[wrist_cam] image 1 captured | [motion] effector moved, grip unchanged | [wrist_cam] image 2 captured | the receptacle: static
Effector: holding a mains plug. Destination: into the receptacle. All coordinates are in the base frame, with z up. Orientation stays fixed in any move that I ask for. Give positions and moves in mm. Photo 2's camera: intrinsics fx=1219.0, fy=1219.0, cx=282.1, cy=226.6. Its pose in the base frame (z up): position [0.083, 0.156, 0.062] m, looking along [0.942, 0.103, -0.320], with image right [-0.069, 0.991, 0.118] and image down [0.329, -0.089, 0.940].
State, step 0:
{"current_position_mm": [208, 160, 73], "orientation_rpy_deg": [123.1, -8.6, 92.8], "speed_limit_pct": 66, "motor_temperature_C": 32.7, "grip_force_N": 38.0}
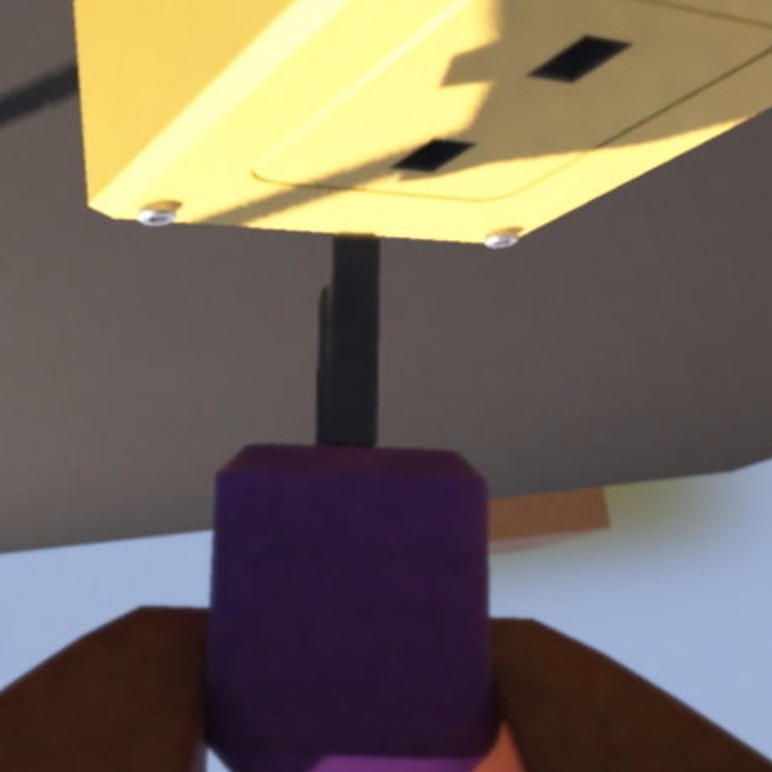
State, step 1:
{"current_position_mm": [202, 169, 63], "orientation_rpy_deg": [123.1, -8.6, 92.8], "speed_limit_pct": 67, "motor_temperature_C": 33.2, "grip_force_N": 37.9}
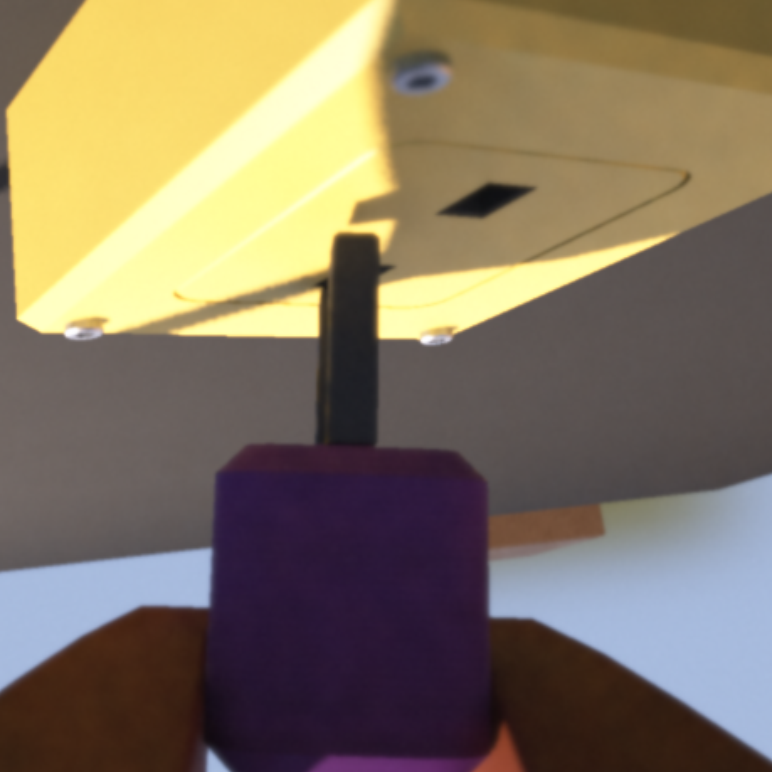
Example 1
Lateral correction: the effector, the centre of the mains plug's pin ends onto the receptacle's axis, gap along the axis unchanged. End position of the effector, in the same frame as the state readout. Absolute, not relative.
[200, 176, 63]
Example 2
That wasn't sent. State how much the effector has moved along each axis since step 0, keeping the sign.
[-6, 9, -10]
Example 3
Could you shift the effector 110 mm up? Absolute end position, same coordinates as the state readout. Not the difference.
[202, 169, 173]
